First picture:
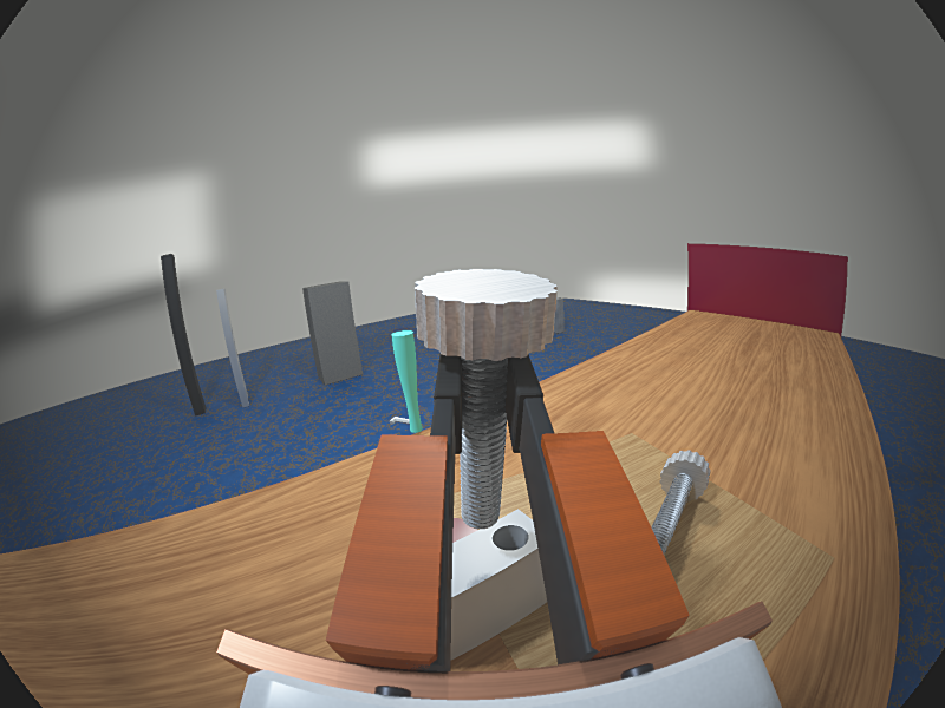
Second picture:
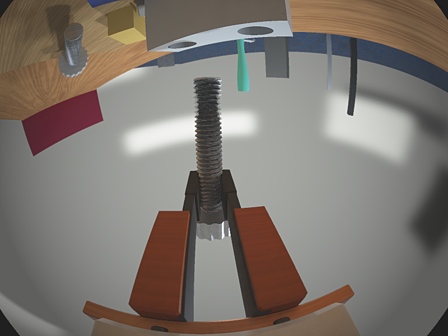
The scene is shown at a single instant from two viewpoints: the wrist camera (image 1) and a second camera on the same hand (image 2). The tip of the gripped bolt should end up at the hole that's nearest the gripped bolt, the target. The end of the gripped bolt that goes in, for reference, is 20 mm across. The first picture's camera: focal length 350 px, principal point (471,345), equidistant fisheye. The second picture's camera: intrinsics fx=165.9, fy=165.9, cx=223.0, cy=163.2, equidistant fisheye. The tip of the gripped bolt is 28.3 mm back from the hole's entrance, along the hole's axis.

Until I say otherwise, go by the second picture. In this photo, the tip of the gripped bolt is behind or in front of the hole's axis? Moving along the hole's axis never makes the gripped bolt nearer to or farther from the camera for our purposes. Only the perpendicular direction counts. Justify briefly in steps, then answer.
The second picture: leading end at (207,78), hole at (182,45)
The first picture: leading end at (480,515), hole at (510,537)
Let g be the gap along the axis, d the offset away from the second picture's camera, and s the offset to the right in the second picture
s ≈ 15.2 mm
In the second picture it looks 25.3 mm out along the axis: 0.98 g + 0.22 d - 0.01 s = 25.3
In the first picture it looks 12.1 mm out along the axis: 0.68 g + 0.73 d - 0.02 s = 12.1
Solving: g = 28.0 mm, d = -9.1 mm
Final answer: In front
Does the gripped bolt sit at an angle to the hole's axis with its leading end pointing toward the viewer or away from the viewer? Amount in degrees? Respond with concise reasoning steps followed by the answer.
If it were straight, the gripped bolt would be seen about 90° from end-on
It's seen about 81° from end-on
Its rear end leans 90 - 81 = 9° toward the viewer, so its leading end points away from the viewer
Final answer: 9 degrees away
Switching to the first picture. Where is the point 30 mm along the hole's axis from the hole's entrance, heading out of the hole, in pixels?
(509,500)
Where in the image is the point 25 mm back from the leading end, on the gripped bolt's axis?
(481,483)
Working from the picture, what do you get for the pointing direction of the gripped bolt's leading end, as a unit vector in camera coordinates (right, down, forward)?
[0.00, 0.91, 0.41]
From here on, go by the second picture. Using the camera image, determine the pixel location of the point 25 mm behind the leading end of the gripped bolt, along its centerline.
(207,114)
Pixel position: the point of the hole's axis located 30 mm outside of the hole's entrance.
(186,83)
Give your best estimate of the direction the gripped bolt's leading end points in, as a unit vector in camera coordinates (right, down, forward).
[-0.01, -0.94, -0.35]
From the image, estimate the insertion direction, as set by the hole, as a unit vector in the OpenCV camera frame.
[-0.07, -0.87, -0.49]
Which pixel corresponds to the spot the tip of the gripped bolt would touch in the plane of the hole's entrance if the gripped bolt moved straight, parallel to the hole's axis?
(203,39)
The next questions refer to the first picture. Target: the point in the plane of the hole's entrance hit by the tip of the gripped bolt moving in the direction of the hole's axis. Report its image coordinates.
(483,550)
